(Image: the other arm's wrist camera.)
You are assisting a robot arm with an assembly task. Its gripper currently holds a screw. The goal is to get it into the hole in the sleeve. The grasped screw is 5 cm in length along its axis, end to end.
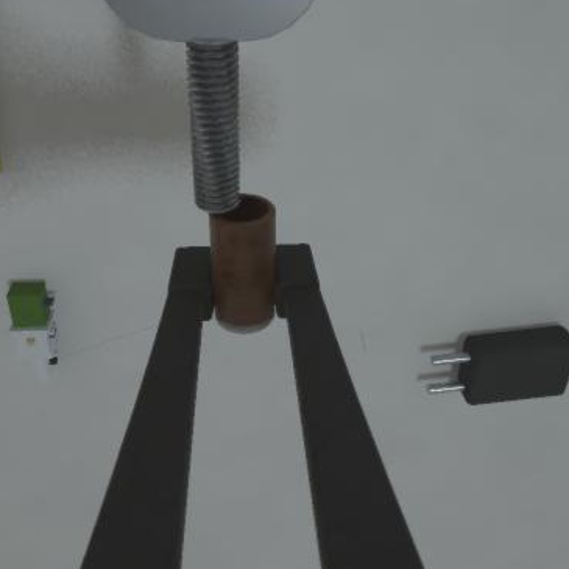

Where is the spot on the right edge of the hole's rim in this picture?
(268, 207)
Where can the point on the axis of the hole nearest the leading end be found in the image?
(242, 203)
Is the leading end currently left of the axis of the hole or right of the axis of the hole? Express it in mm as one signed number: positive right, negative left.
-4.3
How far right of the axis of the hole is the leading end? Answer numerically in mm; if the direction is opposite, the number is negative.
-4.3
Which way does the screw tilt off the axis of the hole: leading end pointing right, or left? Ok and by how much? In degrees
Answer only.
0.9 deg left
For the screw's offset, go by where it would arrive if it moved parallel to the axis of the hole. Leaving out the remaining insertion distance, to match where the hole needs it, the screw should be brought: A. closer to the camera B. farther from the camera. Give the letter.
A
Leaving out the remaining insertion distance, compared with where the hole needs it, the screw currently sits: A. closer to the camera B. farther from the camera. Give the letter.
B
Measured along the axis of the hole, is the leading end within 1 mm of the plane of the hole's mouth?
yes
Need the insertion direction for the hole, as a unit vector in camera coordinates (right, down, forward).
[0.01, 0.88, 0.47]
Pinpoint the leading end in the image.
(217, 201)
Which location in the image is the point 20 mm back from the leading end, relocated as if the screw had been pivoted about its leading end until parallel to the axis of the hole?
(211, 88)
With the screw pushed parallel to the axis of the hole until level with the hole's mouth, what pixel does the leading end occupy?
(217, 206)
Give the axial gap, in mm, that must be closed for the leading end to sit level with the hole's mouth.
0.9 mm
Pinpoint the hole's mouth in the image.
(242, 208)
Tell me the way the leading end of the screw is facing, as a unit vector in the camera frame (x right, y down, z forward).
[-0.02, 0.84, 0.54]
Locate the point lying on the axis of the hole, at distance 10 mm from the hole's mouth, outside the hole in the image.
(240, 155)
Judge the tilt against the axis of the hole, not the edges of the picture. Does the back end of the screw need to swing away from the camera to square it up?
Yes
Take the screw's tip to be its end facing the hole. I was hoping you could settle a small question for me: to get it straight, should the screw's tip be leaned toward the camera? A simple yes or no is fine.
Yes
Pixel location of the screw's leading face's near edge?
(217, 214)
